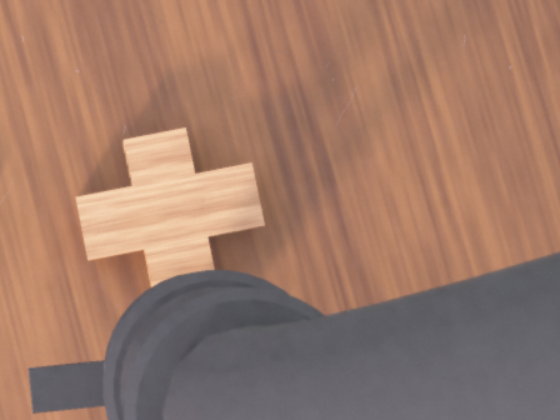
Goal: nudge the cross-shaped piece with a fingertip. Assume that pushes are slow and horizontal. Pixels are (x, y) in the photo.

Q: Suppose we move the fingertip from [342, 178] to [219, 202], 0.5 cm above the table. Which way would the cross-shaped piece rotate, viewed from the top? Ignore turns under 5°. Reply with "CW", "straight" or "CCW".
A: straight
